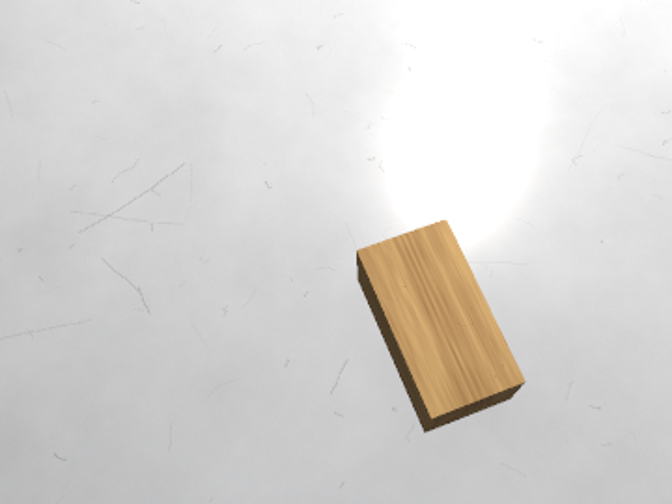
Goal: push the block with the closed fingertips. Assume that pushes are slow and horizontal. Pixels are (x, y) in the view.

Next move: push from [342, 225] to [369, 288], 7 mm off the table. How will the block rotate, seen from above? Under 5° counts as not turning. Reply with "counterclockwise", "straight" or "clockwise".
counterclockwise
